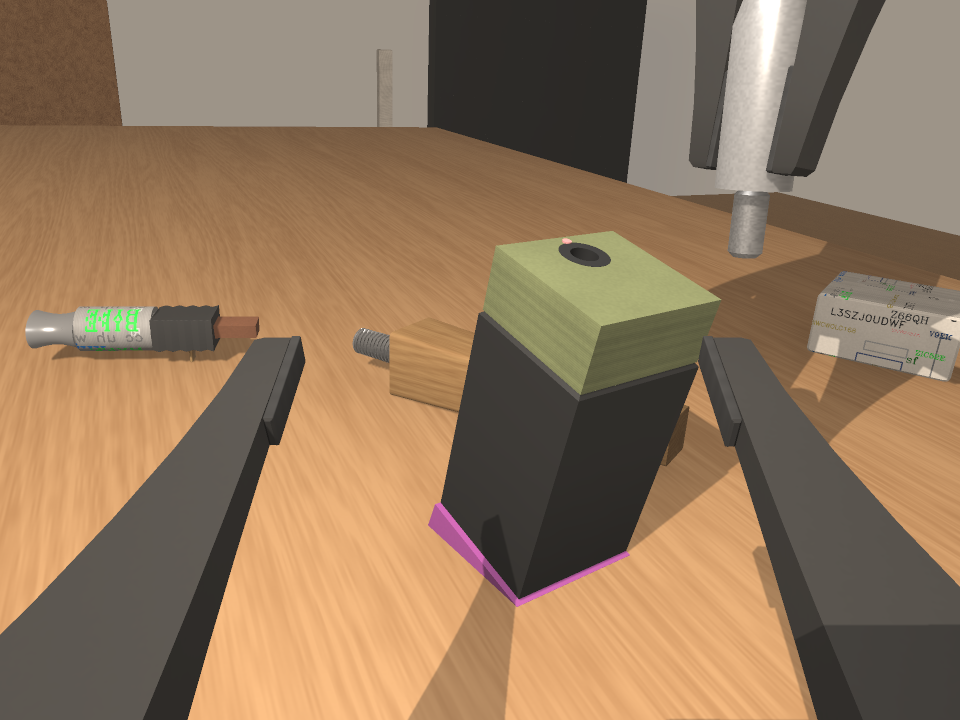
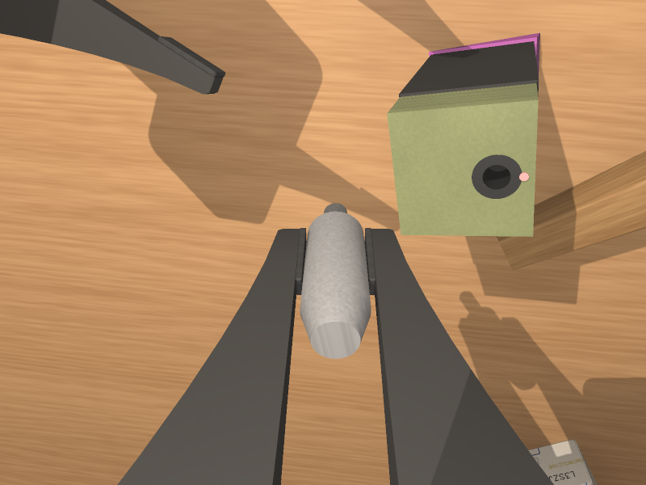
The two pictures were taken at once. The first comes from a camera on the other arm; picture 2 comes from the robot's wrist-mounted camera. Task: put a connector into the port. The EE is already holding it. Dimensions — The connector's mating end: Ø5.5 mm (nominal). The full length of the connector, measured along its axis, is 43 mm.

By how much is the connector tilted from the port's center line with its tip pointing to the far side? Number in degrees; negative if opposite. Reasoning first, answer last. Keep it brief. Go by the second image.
If it were straight, the connector would be seen about 33° from end-on
It's seen about 28° from end-on
Its rear end leans 33 - 28 = 5° to the near side, so its tip points to the far side
Answer: 5
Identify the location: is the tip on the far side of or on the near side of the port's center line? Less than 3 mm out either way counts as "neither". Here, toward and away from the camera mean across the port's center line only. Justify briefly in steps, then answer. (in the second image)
The second image: tip at (335, 212), port at (496, 177)
The first image: tip at (744, 256), port at (584, 254)
Let g be the gap along the axis, d the offset away from the second image's camera, and s the offset to the right in the second image
s ≈ -31.0 mm
In the second image it looks 9.9 mm out along the axis: 0.39 g + 0.87 d + 0.31 s = 9.9
In the first image it looks 6.1 mm out along the axis: 0.92 g + 0.14 d + 0.36 s = 6.1
Solving: g = 16.5 mm, d = 15.0 mm
Answer: far side
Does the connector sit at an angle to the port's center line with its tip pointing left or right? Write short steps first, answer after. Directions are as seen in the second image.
Tip at (335, 212)
30 mm back along its center line: (335, 291)
If it were straight, that would be at (283, 287)
The difference has a component of 49.8 px right
At about 5.52 px/mm, that's 49.8 / 5.52 = 9.0 mm
Its rear end leans asin(9.0 / 30) = 17° that way, so its tip points left
Answer: left
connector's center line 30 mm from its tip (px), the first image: (768, 64)
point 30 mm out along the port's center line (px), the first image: (624, 108)
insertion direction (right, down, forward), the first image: [-0.17, 0.83, 0.53]
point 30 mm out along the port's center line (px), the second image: (489, 242)
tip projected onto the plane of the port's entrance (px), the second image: (355, 183)
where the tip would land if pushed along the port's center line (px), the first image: (711, 339)
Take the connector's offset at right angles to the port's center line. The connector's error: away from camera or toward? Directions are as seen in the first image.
Toward the camera.
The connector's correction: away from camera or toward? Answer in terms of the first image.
Away from the camera.
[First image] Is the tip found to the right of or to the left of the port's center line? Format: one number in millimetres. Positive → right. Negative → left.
27.6
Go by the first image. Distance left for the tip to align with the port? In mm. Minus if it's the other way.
27.6
